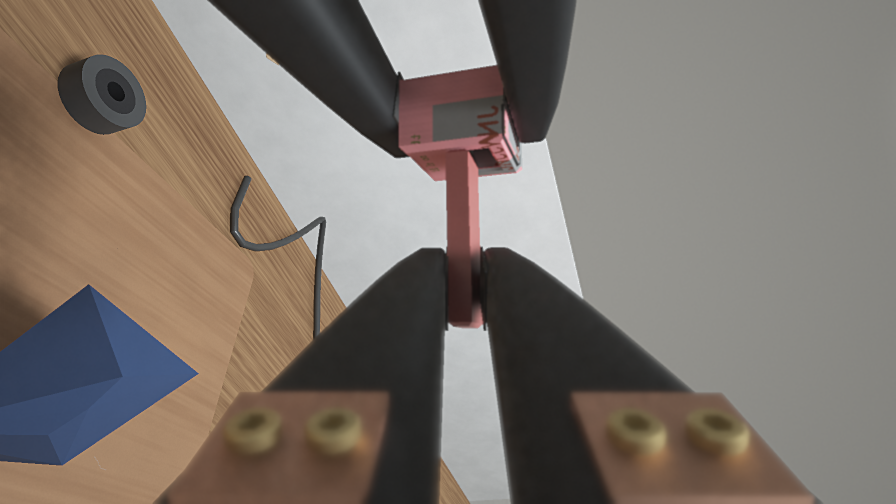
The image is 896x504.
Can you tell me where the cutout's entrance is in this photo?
(480, 161)
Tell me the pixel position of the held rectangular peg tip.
(462, 157)
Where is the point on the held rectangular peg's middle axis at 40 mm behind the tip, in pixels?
(465, 299)
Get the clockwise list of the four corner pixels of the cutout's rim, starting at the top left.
(458, 152), (487, 148), (500, 169), (473, 172)
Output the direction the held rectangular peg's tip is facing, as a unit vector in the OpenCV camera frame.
[-0.02, -0.98, 0.18]
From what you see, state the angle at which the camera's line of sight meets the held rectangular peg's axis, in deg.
69 deg
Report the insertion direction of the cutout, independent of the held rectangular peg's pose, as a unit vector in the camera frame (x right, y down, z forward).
[-0.01, -0.98, 0.18]
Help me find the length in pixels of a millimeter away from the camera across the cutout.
1.2
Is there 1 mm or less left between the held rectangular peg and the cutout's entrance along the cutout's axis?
Yes
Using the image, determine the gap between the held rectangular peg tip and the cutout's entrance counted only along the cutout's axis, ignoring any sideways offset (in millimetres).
0 mm
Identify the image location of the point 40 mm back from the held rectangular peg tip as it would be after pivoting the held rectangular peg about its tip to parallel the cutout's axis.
(464, 299)
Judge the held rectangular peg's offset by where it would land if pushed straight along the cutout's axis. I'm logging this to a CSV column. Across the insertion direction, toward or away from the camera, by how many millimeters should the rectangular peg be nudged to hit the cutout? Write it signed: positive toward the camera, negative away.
-4
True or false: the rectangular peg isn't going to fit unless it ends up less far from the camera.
False
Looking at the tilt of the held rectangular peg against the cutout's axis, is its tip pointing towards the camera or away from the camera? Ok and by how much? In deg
0 deg
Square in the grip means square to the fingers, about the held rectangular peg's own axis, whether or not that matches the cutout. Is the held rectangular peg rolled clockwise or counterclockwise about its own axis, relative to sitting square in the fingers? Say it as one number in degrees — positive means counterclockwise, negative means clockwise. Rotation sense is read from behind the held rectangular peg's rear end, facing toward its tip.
13
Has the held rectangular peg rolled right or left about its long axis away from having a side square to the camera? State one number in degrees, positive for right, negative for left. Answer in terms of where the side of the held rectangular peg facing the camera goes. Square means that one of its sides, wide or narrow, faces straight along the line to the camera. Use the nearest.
-11
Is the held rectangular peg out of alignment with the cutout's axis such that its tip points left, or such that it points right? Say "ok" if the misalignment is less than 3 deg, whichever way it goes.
ok
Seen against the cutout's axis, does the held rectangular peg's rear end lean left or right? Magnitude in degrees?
Right, 1 deg
